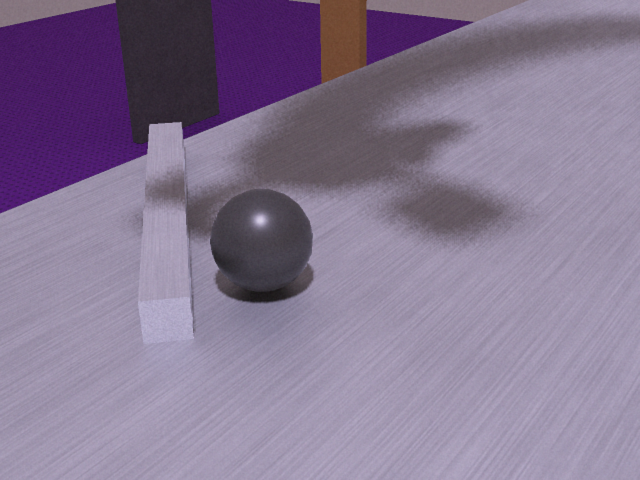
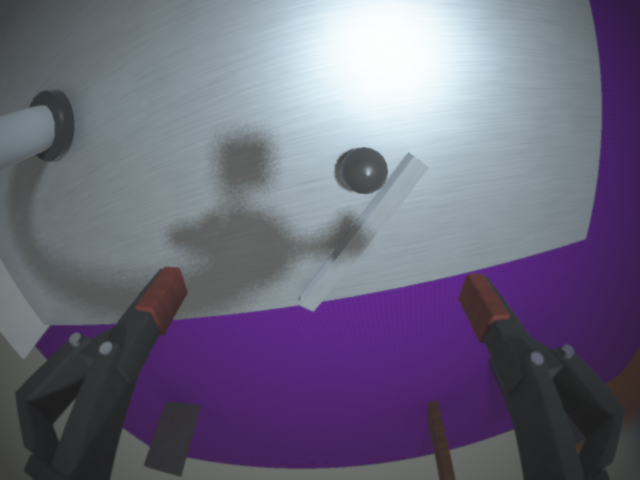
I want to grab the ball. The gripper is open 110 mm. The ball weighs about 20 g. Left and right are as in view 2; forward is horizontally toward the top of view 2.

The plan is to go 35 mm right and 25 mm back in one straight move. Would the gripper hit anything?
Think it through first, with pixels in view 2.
Path of the gripper's tip: [323, 287] to [403, 331]
Height above the table: 171 mm to 171 mm
Nothing is in the way.
Answer: No
